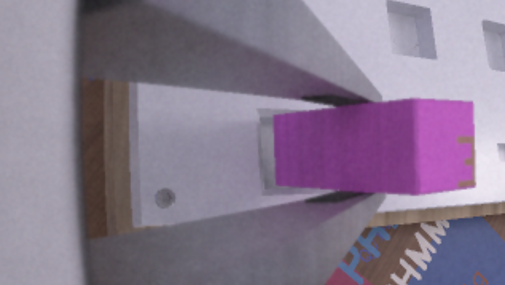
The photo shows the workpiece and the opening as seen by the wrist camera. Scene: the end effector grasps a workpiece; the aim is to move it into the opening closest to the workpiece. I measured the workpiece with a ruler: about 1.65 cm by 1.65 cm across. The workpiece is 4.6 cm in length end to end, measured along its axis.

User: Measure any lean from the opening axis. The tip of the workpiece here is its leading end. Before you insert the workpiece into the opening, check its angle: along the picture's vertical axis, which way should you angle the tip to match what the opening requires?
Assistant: Down

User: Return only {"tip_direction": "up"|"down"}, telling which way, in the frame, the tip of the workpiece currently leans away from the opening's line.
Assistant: {"tip_direction": "up"}

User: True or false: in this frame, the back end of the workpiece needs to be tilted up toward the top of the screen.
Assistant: True

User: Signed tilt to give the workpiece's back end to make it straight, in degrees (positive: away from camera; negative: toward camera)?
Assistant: -4°

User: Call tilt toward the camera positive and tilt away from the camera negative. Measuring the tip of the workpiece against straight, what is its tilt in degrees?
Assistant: +4°

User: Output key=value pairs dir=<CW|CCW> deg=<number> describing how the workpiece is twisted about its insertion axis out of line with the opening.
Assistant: dir=CCW deg=3

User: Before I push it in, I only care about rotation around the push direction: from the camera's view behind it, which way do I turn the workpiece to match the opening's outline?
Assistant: Clockwise
